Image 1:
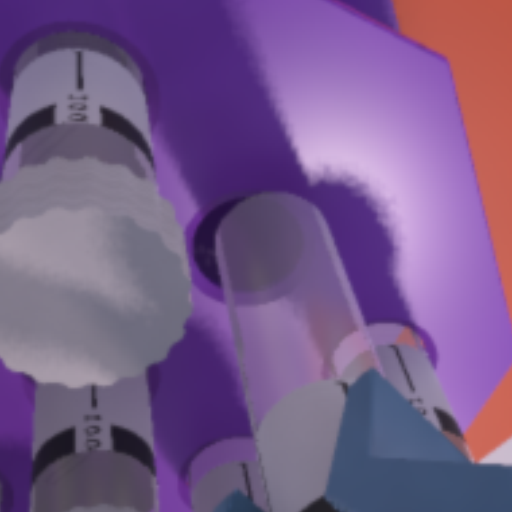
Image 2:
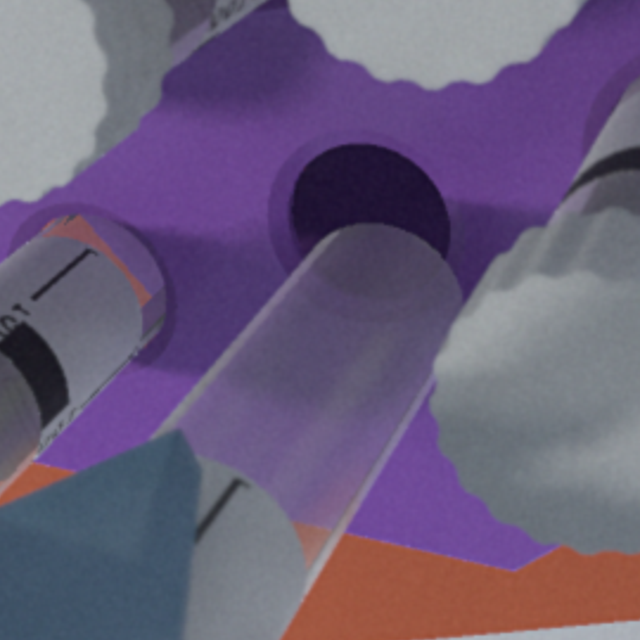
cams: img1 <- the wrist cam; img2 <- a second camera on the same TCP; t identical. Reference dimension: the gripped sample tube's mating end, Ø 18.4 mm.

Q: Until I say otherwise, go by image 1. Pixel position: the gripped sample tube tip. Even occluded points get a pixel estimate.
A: (272, 240)
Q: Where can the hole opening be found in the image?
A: (249, 250)
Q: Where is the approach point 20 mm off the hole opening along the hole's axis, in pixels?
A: (266, 315)
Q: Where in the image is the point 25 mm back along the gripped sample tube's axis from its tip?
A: (297, 326)
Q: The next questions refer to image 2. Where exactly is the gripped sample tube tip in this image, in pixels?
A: (383, 300)
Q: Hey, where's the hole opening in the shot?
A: (364, 229)
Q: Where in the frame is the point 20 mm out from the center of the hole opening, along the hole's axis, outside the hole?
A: (301, 305)
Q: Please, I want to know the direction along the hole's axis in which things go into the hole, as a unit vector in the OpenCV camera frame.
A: [0.35, -0.47, 0.81]
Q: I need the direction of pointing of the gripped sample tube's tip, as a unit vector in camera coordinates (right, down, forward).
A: [0.35, -0.47, 0.81]
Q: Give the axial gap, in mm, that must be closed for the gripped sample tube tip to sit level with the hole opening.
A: 7 mm
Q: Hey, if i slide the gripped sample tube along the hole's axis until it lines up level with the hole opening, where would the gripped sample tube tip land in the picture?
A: (402, 273)
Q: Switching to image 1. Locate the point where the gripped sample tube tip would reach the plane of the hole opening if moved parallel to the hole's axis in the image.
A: (265, 218)
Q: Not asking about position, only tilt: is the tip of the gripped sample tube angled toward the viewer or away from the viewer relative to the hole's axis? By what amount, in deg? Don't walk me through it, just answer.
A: 0°
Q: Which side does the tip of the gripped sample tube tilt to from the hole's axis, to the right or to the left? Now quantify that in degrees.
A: 0°
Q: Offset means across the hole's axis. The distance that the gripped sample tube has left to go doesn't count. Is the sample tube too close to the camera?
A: Yes.
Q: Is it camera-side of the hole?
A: Yes.
